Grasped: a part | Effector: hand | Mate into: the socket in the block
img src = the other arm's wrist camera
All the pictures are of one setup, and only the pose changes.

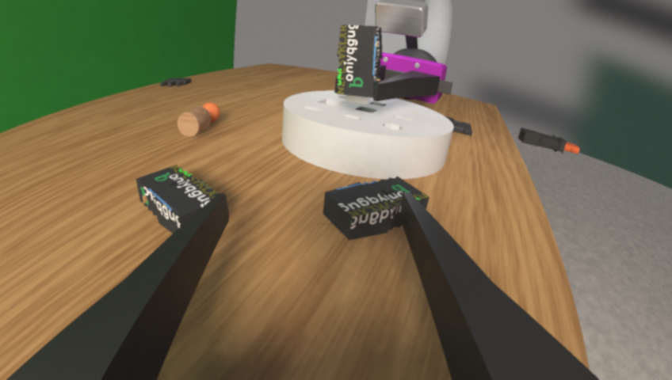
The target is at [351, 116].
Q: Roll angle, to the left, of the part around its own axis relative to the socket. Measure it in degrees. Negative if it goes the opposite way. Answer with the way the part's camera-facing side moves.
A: -3

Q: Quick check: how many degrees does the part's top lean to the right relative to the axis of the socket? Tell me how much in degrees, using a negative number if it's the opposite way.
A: -4

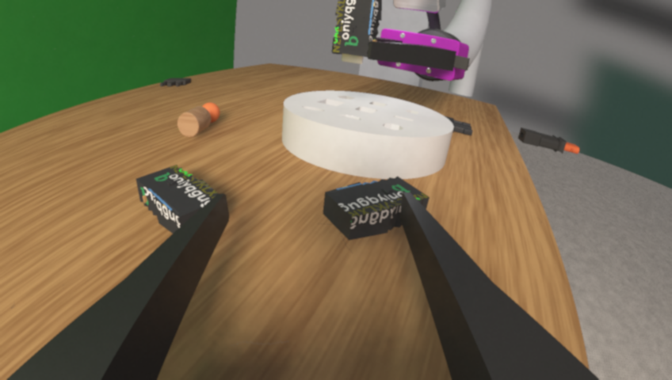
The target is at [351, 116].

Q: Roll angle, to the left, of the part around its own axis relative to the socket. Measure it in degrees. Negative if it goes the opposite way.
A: +3

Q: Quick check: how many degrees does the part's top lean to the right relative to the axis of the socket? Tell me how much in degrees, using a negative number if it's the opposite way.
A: 0

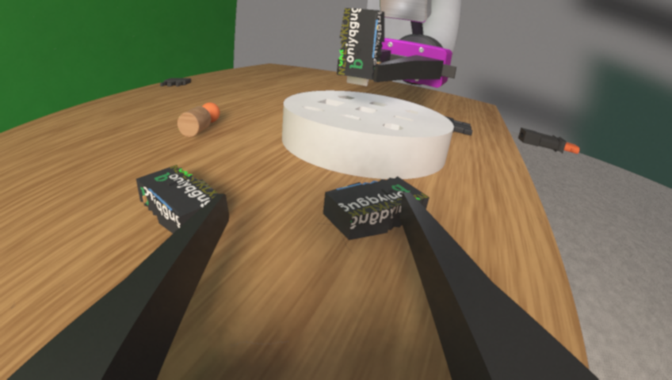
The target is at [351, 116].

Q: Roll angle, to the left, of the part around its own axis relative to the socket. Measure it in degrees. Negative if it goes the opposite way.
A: +2

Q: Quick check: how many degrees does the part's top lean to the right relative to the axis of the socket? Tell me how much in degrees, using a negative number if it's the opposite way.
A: -2

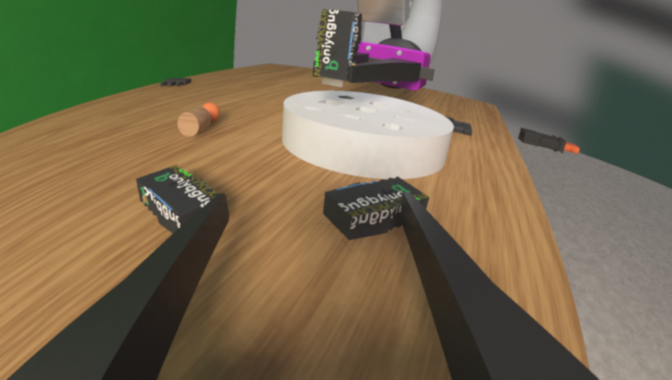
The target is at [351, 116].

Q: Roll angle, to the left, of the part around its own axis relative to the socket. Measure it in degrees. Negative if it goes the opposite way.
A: 0

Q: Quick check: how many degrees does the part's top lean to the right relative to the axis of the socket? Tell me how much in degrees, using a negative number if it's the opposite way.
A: +1

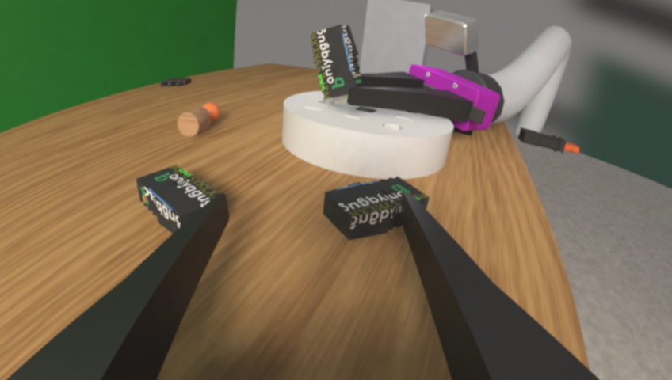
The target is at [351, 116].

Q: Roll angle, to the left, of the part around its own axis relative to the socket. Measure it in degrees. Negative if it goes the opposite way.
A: +2

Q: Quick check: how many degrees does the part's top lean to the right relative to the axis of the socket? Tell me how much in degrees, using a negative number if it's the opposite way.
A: -19

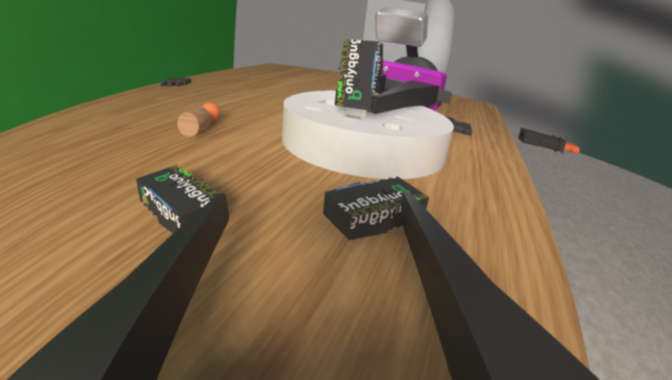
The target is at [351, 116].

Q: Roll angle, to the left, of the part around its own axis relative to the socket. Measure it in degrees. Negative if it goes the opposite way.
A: +1

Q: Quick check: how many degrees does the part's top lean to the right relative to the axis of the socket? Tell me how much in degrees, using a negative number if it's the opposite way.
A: -1

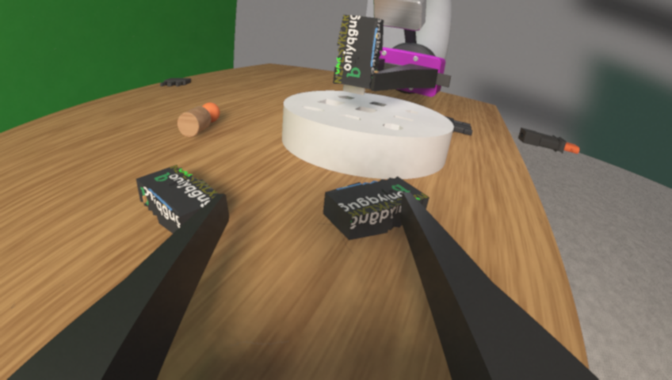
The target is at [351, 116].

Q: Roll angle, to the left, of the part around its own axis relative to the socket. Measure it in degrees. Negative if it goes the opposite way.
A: 0

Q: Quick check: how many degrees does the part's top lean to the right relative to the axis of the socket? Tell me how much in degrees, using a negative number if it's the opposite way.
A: 0

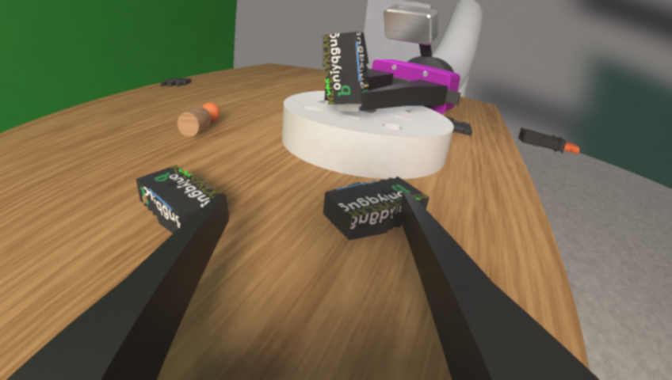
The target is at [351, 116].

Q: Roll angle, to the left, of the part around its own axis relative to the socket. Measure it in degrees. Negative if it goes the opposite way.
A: +2

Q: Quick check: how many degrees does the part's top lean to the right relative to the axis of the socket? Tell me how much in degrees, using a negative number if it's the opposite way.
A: -11
